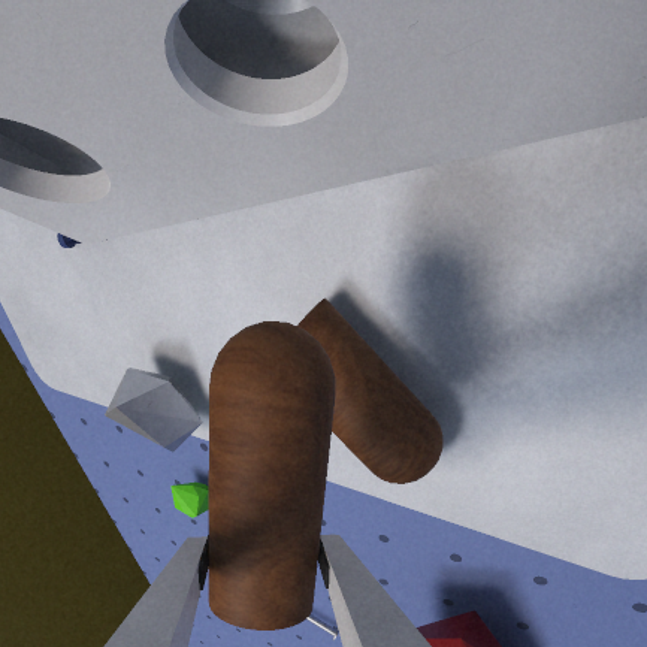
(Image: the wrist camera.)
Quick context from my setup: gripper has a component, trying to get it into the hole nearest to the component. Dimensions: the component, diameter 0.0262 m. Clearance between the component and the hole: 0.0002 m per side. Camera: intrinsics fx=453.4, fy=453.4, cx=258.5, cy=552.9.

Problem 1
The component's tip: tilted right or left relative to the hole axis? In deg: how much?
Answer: Left, 2°
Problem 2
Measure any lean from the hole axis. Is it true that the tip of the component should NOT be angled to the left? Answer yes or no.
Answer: yes
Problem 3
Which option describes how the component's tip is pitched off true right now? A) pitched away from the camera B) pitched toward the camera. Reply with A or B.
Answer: B
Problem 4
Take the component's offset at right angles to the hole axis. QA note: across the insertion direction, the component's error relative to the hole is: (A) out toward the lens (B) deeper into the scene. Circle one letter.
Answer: B
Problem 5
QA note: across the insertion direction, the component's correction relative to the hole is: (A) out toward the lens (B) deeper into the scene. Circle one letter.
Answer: A
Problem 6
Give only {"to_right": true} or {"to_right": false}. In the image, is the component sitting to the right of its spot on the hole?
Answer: {"to_right": true}
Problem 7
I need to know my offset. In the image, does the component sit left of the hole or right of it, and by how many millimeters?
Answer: Right of it, 6.8 mm
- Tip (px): (275, 322)
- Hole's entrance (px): (257, 68)
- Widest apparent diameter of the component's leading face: 26 px
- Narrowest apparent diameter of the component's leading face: 2 px
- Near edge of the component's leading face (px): (276, 321)
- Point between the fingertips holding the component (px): (263, 543)
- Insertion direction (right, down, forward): [0.09, -0.96, -0.27]
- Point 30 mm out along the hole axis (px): (242, 278)
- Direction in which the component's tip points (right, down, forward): [0.05, -0.92, -0.40]
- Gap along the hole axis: 35.2 mm
